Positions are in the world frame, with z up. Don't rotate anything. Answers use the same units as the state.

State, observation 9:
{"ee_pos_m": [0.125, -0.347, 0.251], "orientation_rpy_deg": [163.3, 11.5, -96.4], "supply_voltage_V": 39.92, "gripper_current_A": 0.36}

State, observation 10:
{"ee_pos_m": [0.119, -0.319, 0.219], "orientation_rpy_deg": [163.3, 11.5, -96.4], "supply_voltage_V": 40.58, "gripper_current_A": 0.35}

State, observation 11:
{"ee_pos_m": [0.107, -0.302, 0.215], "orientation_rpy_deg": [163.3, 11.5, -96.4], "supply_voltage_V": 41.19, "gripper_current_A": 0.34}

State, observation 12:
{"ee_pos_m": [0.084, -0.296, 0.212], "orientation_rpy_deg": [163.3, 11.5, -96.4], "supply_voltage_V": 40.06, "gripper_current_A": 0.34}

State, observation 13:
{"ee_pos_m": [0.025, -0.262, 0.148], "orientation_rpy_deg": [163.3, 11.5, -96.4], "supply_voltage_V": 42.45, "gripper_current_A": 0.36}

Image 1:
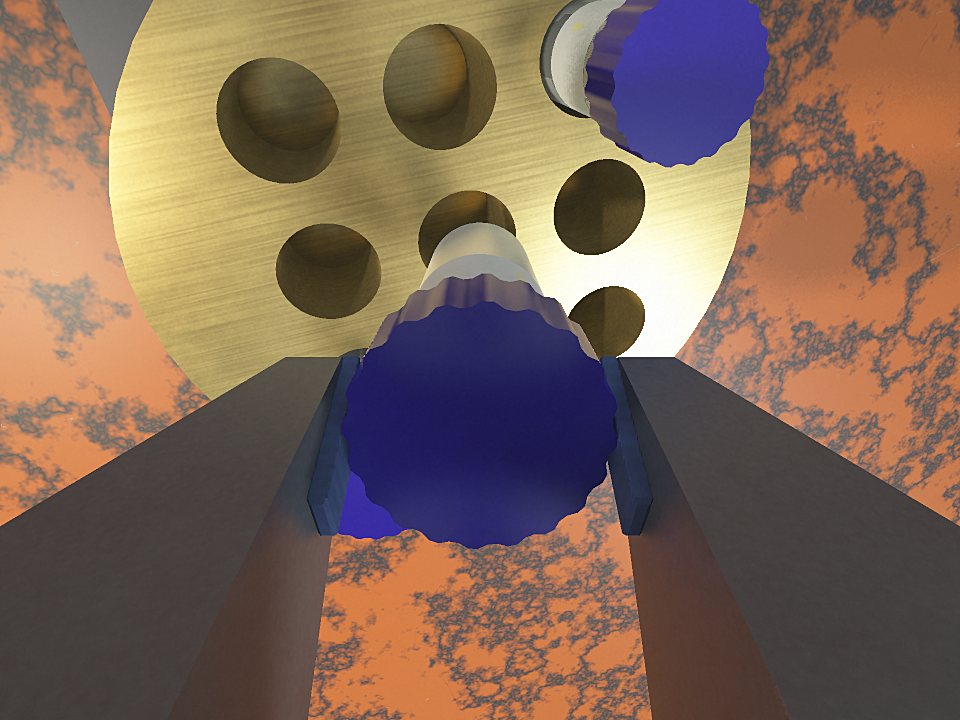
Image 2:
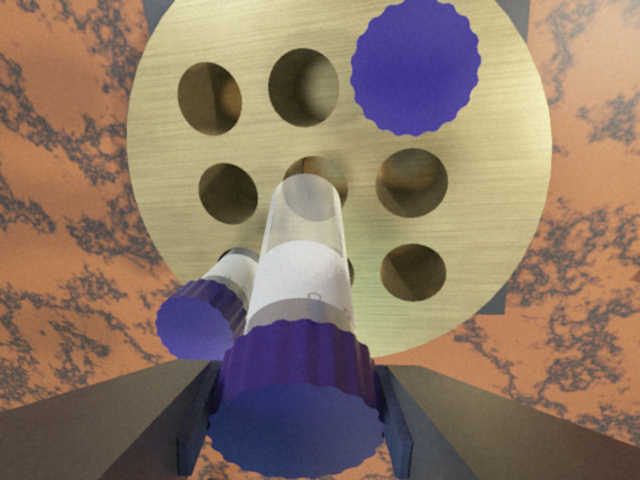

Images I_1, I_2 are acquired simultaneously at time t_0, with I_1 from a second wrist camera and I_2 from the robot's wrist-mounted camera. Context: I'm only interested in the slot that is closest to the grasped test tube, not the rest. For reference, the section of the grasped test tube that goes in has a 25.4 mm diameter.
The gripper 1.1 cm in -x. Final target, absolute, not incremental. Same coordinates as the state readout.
[0.014, -0.262, 0.148]
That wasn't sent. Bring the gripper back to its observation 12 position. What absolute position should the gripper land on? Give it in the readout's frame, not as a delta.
[0.084, -0.296, 0.212]
